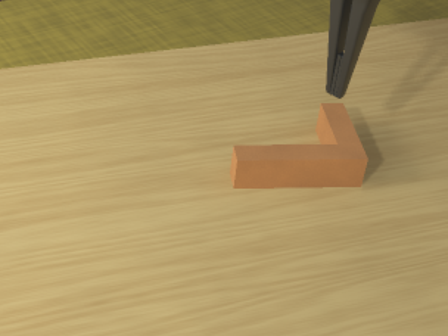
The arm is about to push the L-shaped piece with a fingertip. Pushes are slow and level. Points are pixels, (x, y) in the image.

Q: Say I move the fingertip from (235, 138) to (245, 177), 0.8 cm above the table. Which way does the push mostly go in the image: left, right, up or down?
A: down

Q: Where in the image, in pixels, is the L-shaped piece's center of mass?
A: (312, 155)

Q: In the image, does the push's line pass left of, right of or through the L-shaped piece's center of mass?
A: Left of it

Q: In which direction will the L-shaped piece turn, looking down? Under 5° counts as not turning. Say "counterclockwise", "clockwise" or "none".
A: counterclockwise
